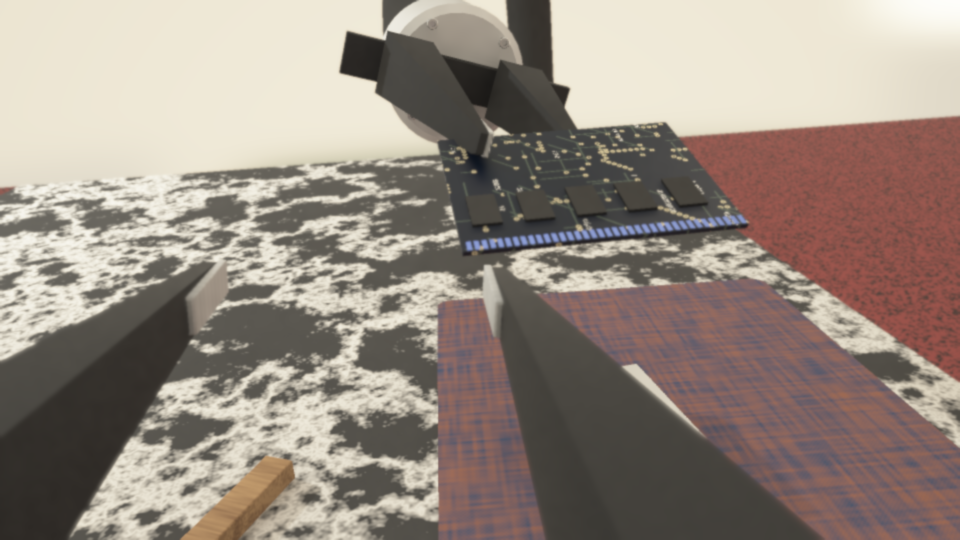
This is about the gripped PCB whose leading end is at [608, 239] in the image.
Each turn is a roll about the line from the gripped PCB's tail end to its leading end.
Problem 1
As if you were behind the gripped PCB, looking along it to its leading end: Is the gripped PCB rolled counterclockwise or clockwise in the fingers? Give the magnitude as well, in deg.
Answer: clockwise, 18°

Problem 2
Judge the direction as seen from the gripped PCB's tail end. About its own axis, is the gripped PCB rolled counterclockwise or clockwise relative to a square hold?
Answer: clockwise

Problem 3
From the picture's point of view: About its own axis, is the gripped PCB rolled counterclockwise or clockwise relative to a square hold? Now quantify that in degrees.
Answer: counterclockwise, 18°
